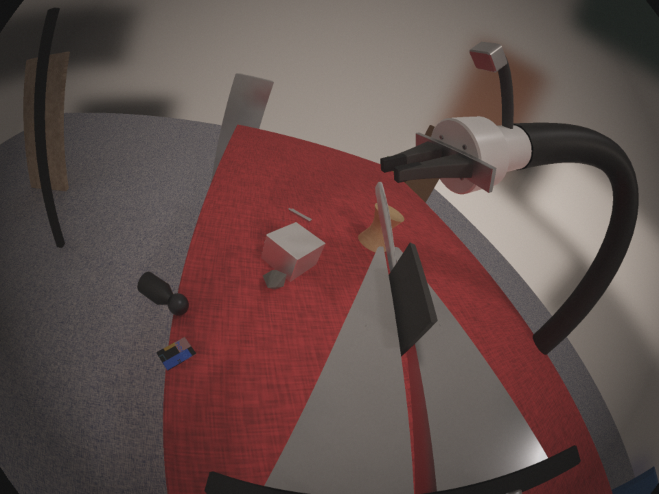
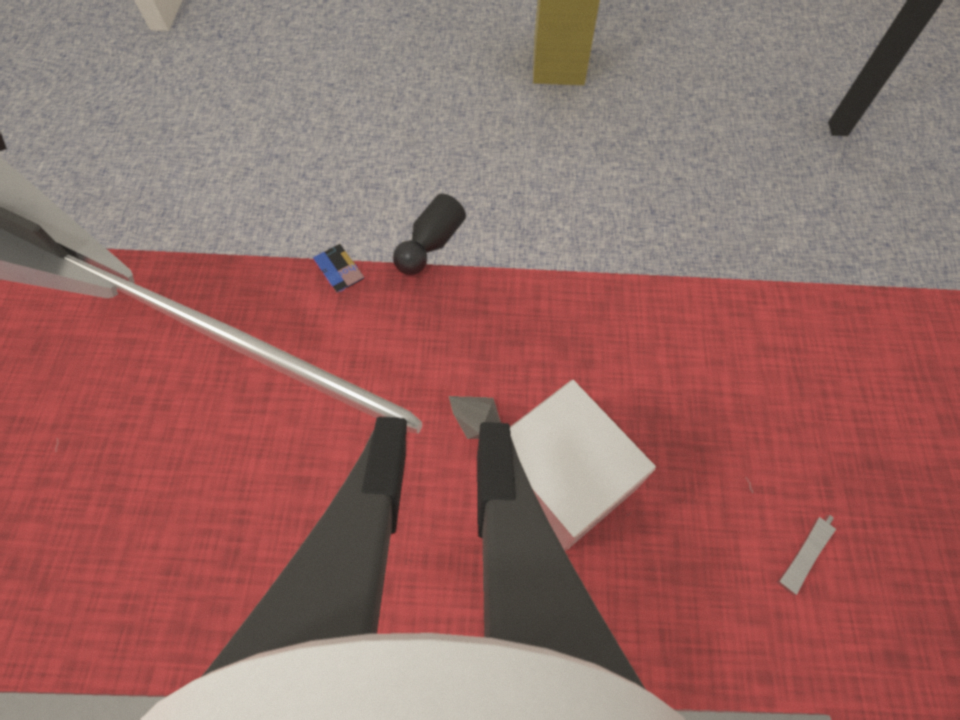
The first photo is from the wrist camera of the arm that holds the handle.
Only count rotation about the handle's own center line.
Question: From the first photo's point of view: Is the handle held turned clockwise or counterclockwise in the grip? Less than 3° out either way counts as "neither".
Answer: clockwise
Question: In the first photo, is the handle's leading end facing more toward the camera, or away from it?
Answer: away
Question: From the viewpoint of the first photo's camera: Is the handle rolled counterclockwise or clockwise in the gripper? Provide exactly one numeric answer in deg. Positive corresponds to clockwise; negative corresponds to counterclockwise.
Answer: 23
